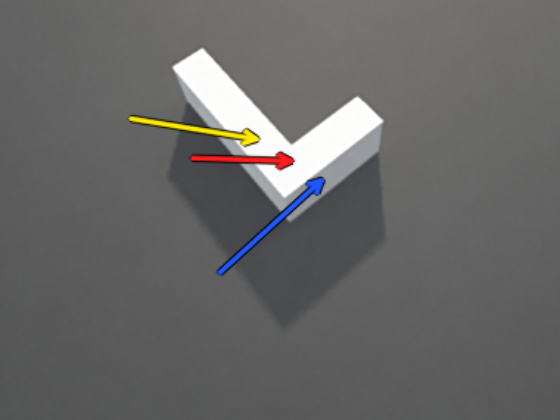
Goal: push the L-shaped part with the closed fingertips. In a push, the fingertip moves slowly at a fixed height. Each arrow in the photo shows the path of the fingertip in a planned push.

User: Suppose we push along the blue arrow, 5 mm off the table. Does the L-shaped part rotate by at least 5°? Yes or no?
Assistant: Yes
